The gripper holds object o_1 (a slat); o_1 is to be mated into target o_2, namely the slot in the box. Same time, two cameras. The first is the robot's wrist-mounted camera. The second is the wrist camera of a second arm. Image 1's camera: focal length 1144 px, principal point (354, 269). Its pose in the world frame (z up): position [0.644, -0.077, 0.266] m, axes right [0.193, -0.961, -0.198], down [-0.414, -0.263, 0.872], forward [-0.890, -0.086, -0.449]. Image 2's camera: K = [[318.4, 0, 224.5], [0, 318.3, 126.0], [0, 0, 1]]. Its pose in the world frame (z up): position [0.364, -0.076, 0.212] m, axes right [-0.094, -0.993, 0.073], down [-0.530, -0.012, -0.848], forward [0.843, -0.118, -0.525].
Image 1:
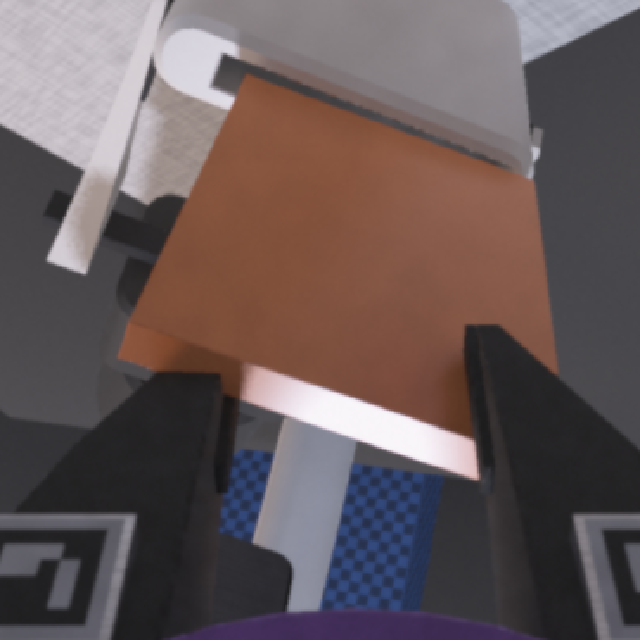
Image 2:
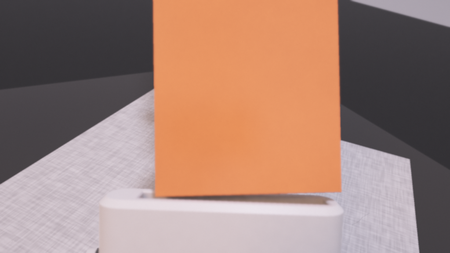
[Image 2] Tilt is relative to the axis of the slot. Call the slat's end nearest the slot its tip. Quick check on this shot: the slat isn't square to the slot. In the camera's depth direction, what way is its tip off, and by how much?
Toward the camera, 5°
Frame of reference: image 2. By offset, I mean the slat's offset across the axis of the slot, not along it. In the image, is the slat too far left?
No
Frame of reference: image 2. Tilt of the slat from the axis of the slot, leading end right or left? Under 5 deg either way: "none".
none
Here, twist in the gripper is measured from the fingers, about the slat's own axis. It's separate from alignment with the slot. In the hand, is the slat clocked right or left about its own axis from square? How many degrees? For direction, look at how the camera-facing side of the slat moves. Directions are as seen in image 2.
Left, 20 deg
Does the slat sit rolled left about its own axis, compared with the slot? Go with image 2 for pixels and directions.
No
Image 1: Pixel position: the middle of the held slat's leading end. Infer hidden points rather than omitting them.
(386, 140)
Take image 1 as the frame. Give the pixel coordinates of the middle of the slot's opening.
(364, 128)
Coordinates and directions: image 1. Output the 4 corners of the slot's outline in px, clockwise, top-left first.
(222, 53), (513, 168), (497, 197), (210, 86)
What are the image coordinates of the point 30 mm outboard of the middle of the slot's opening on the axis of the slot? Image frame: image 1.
(353, 205)
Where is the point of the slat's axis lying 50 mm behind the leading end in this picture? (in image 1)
(369, 258)
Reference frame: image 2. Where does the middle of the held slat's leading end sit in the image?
(248, 192)
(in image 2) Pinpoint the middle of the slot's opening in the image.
(233, 197)
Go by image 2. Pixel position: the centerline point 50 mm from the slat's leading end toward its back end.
(246, 50)
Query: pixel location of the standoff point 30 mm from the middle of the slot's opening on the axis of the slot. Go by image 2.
(237, 112)
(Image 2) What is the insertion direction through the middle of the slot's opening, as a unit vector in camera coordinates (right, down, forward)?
[-0.04, 1.00, 0.07]
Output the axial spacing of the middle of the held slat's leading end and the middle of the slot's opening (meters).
0.0019 m
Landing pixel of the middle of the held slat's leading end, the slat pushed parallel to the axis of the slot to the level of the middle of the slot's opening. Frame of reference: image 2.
(248, 198)
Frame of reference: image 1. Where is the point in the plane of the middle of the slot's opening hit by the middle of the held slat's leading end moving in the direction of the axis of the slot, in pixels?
(387, 136)
